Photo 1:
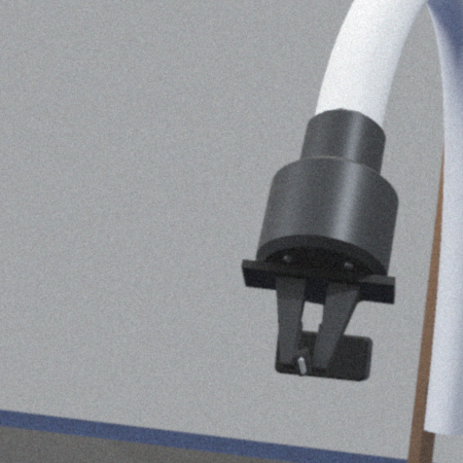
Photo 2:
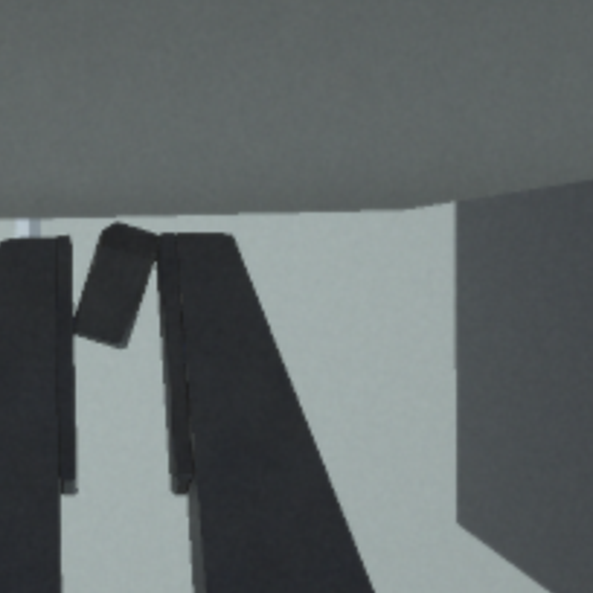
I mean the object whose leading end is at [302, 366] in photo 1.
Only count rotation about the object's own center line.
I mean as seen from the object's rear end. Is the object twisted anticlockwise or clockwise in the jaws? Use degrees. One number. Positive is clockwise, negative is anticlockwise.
18
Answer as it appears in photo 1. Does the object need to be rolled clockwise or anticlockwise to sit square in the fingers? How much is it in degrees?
18 degrees clockwise
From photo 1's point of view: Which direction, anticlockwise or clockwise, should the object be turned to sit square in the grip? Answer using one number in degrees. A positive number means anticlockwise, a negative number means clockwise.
-18
